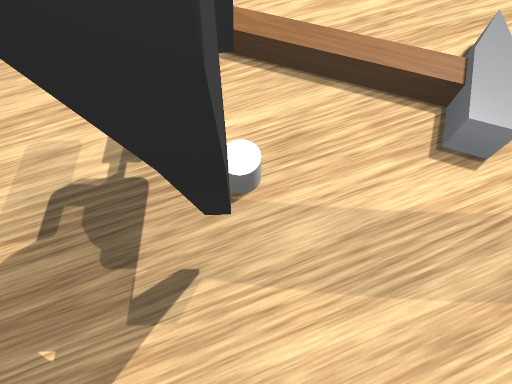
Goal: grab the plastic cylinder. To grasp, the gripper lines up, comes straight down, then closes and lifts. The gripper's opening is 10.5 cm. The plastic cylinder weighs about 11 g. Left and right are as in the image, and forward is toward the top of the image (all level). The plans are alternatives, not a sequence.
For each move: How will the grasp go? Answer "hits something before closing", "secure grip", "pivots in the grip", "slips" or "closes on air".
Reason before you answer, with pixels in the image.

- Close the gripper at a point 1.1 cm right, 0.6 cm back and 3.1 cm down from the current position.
Open fingertips: [245, 97] and [246, 243]
Their height above the table: 1.7 cm
Way in: clear.
The fingers overlap it by 0.7 cm from their tips.
Width at the pads: 2.5 cm
Once gripped, the pads press on it head-on.
Weight: about 11 g
Center of mass: [241, 167], 0.3 cm horizontally from the middle of where it's gripped
The pads can hold that.
Answer: secure grip

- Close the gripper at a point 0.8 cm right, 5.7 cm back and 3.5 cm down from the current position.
Open fingertips: [239, 162] and [239, 349]
Their height above the table: 1.3 cm
Way in: a finger hits the plastic cylinder at [230, 152].
Answer: hits something before closing

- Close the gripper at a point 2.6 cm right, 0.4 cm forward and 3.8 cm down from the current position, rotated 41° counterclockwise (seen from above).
Open fingertips: [218, 107] and [328, 207]
Their height above the table: 1.0 cm
Way in: clear.
Between the pads: nothing. They close 0.3 cm to the side of it.
Answer: closes on air

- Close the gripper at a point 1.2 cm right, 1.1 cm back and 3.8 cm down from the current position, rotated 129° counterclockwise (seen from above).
Open fingertips: [179, 224] and [306, 129]
Their height above the table: 1.0 cm
Way in: clear.
The fingers overlap it by 1.4 cm from their tips.
Width at the pads: 2.4 cm
Once gripped, the pads press on it head-on.
Weight: about 11 g
Center of mass: [241, 167], 0.5 cm horizontally from the middle of where it's gripped
The pads can hold that.
Answer: secure grip

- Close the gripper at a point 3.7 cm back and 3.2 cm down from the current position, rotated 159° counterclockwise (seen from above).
Open fingertips: [184, 296] and [256, 137]
Their height above the table: 1.6 cm
Way in: clear.
The fingers overlap it by 0.9 cm from their tips.
Width at the pads: 2.4 cm
Once gripped, the pads press on it head-on.
Weight: about 11 g
Center of mass: [241, 167], 0.2 cm horizontally from the middle of where it's gripped
The pads can hold that.
Answer: secure grip
